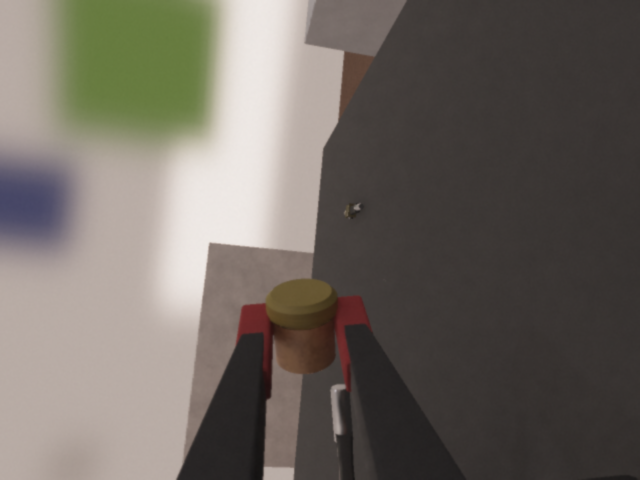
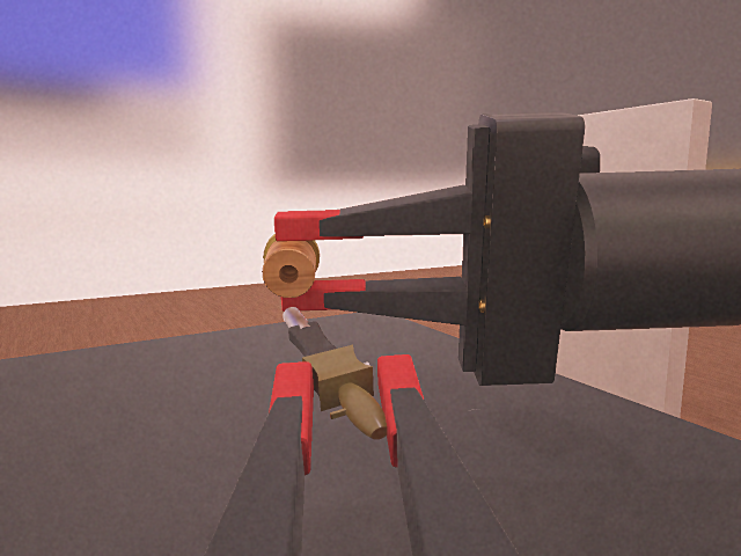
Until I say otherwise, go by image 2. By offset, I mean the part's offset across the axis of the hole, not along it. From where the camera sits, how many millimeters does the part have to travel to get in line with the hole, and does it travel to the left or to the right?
3.2 mm, to the left

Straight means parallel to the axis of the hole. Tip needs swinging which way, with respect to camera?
Toward the camera.

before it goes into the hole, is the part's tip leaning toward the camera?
no

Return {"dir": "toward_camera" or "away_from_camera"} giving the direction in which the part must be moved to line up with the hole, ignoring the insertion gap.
{"dir": "toward_camera"}

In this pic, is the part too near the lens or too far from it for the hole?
Too far

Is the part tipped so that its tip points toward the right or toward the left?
Its tip points toward the left.
